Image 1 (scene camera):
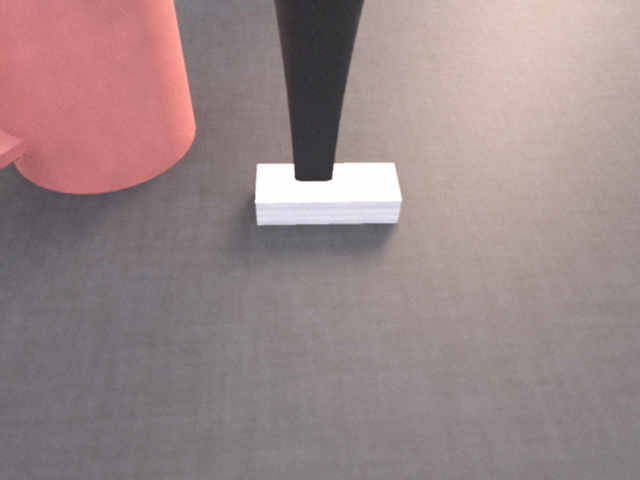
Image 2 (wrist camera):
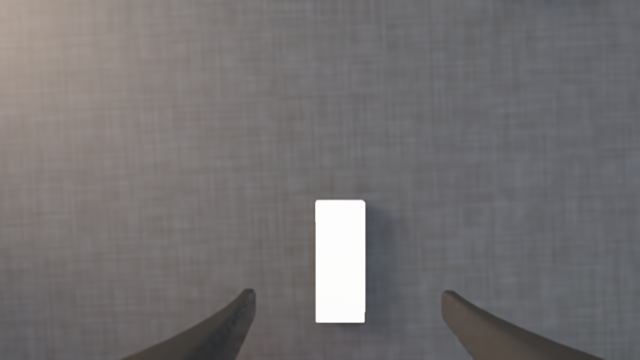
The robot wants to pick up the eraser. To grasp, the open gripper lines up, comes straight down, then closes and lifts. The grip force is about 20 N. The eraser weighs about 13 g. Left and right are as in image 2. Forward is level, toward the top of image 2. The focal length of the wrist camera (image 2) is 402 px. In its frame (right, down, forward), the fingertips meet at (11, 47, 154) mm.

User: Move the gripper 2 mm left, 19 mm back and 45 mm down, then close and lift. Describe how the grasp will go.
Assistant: It's held firmly, and lifts cleanly.

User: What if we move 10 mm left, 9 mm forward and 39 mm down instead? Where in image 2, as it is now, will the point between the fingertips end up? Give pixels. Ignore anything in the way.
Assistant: (323, 258)

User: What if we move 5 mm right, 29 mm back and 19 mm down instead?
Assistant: (356, 354)

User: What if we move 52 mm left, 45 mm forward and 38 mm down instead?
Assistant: (234, 182)

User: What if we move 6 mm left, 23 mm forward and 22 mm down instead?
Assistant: (330, 234)

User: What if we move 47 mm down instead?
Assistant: (342, 271)

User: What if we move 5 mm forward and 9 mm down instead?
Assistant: (347, 284)

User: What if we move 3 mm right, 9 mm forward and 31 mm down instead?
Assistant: (350, 262)
